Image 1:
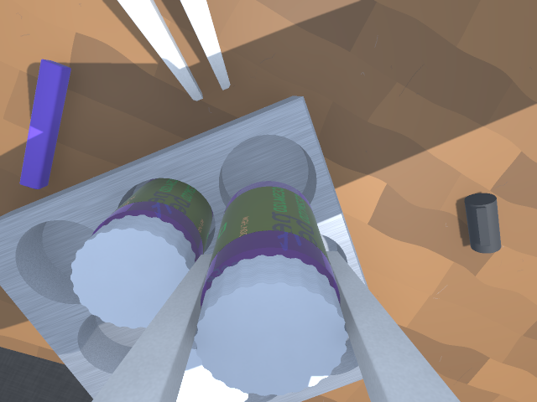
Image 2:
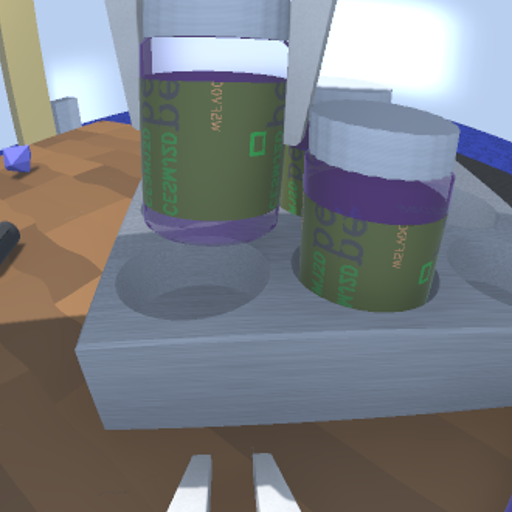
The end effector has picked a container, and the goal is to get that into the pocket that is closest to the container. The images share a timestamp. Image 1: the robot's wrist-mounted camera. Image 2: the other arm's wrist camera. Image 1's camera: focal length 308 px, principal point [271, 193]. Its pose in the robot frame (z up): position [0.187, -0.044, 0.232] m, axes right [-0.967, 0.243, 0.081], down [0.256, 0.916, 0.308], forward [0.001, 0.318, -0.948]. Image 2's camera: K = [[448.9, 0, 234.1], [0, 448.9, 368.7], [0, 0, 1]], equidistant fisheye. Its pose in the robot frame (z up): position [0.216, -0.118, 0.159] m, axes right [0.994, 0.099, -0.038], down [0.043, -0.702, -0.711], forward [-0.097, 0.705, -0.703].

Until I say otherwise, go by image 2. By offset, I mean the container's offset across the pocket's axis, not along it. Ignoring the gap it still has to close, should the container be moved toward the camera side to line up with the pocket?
Yes
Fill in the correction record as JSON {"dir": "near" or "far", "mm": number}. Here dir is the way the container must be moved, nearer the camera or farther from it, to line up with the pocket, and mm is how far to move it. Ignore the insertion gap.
{"dir": "near", "mm": 14.0}
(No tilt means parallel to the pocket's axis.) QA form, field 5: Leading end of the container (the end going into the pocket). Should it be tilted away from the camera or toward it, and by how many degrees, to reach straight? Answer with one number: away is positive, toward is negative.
2.5°
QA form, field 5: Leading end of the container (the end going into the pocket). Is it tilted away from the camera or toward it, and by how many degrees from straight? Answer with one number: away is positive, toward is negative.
-2.5°
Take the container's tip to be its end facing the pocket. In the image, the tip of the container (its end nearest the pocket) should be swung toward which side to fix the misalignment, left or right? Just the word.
right
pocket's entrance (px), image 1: [268, 184]
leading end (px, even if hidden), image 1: [268, 221]
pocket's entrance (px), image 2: [192, 271]
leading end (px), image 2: [210, 220]
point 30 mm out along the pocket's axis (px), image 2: [182, 182]
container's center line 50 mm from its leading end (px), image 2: [215, 67]
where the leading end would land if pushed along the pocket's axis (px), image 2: [212, 248]
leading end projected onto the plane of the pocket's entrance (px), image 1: [267, 213]
